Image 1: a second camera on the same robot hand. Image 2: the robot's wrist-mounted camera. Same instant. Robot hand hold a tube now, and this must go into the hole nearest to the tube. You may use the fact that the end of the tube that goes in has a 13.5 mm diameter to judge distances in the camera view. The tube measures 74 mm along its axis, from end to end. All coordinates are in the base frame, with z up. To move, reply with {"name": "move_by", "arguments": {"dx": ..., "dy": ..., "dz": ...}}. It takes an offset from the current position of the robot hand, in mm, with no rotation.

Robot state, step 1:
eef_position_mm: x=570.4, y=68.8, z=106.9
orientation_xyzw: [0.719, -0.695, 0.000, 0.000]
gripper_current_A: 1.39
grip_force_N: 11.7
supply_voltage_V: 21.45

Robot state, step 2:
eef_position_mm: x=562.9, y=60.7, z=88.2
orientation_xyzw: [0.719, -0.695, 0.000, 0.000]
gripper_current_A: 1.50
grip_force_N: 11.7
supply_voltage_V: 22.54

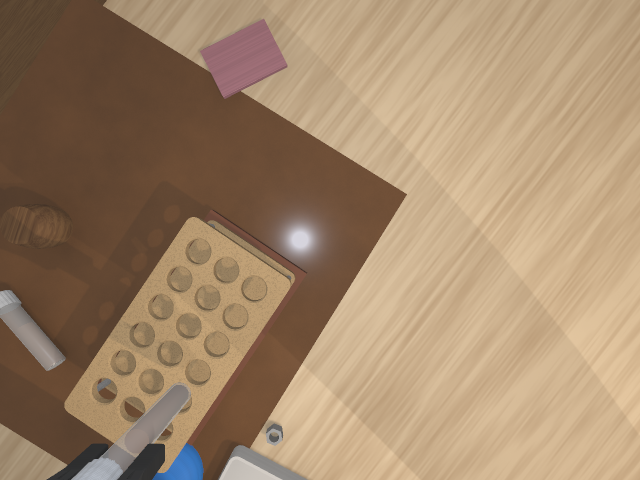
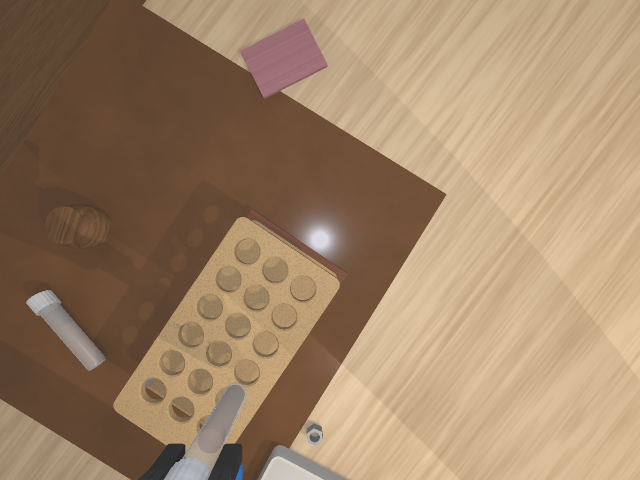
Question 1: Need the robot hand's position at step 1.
x=570.4, y=68.8, z=106.9
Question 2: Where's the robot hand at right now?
x=562.9, y=60.7, z=88.2
